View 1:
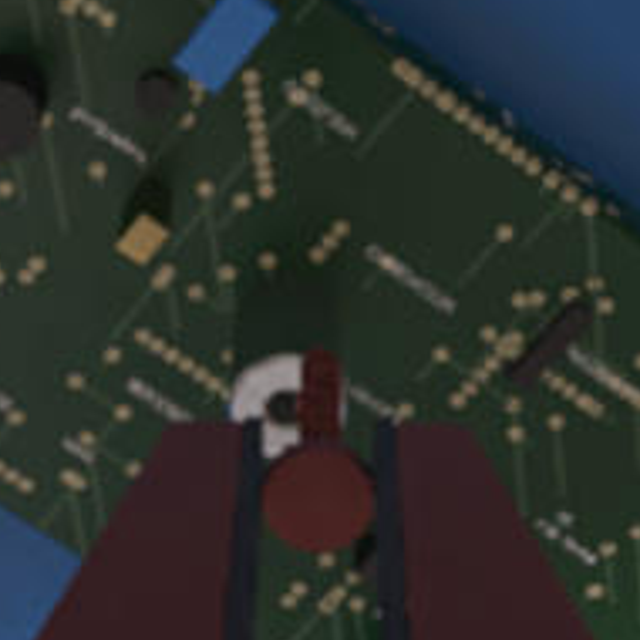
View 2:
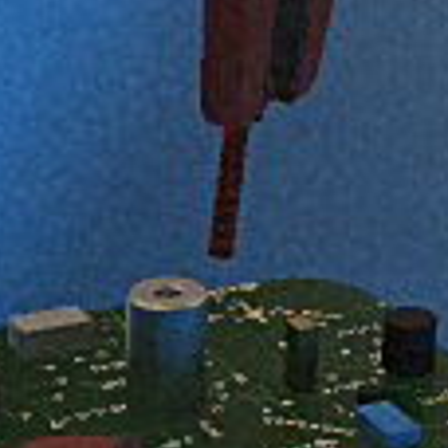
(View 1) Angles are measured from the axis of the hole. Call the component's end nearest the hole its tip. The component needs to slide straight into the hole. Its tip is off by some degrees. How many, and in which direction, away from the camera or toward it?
5 degrees, away from the camera.
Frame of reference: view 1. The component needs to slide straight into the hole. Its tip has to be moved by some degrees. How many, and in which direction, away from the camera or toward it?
5 degrees, toward the camera.
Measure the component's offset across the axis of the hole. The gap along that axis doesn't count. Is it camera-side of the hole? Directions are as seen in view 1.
Yes.
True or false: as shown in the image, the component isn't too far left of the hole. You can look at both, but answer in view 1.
True
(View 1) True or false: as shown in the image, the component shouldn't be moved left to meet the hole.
False
